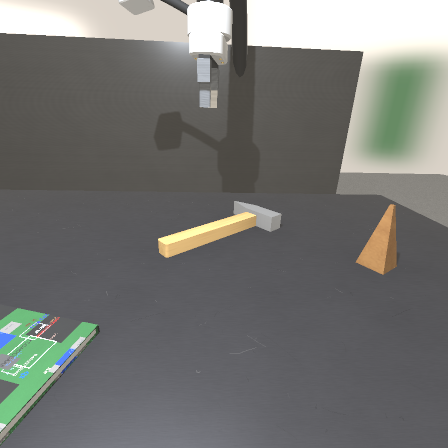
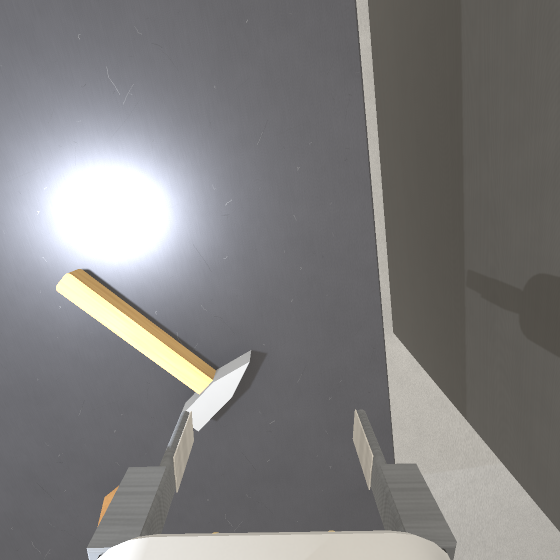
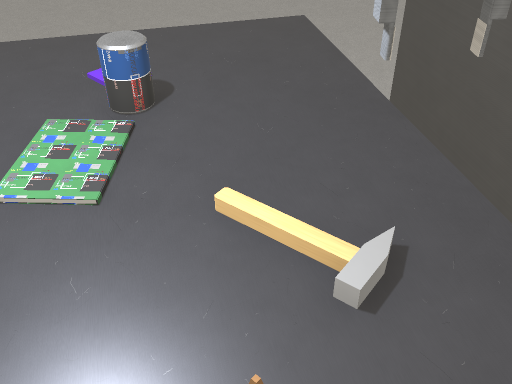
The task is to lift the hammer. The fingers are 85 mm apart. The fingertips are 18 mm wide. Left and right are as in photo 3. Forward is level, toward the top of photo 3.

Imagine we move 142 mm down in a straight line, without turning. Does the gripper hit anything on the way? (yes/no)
no
